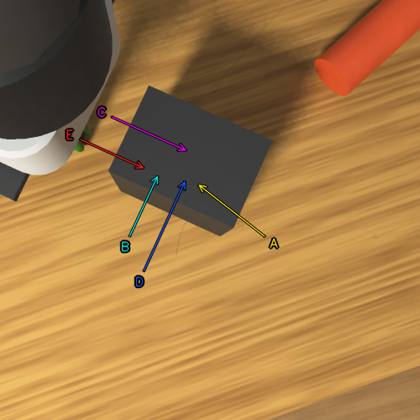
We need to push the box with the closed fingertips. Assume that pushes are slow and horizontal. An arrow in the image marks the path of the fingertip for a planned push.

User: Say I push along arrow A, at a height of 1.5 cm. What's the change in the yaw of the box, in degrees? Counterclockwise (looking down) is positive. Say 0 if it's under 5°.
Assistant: 0
